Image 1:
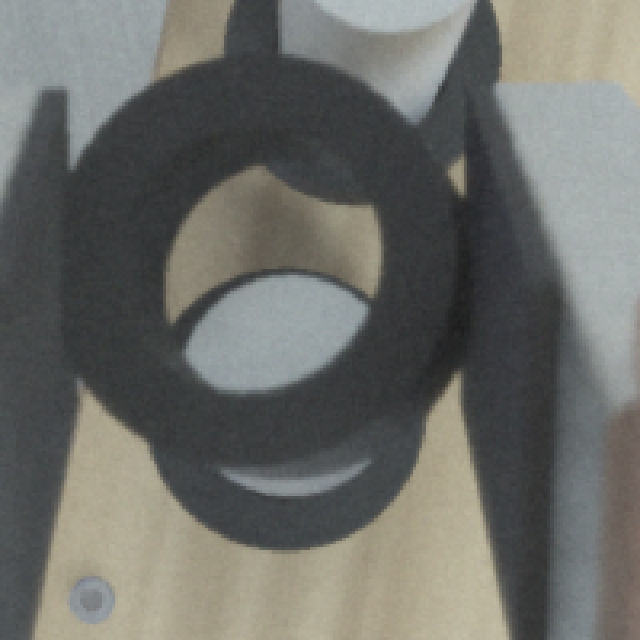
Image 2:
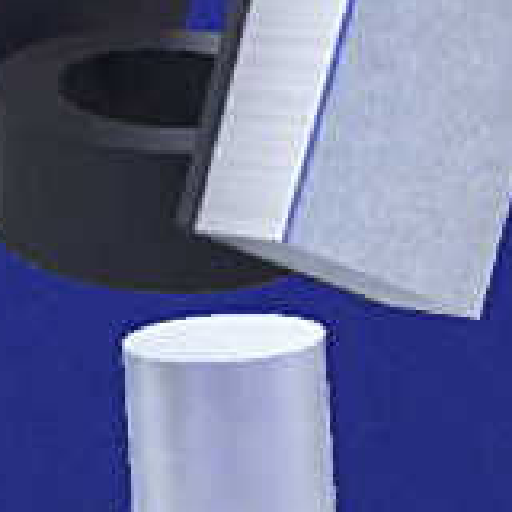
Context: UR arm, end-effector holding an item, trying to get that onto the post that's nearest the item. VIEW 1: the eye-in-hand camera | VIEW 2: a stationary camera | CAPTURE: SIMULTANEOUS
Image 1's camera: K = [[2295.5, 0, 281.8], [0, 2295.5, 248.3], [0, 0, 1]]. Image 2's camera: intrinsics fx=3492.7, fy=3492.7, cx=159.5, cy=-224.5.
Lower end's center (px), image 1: (286, 284)
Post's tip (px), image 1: (289, 385)
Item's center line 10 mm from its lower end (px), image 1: (249, 258)
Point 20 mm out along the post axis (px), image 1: (292, 370)
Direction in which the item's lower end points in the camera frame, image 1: [0.22, 0.17, 0.96]
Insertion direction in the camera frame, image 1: [-0.01, 0.10, 0.99]
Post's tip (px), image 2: (223, 337)
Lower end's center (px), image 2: (160, 225)
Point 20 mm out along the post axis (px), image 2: (206, 65)
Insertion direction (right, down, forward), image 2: [0.06, 1.00, 0.07]
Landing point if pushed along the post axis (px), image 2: (168, 355)
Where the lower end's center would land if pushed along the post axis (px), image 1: (285, 296)
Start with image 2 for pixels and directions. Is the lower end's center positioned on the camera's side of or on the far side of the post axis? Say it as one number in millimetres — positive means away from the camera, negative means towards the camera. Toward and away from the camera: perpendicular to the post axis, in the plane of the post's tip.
-4.4
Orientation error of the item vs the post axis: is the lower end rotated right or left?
Left
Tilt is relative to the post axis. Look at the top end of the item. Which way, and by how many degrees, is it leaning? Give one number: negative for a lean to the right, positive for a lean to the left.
-6°
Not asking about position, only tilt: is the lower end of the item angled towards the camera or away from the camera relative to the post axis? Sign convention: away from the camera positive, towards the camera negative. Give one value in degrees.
12
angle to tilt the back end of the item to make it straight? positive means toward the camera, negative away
-12°
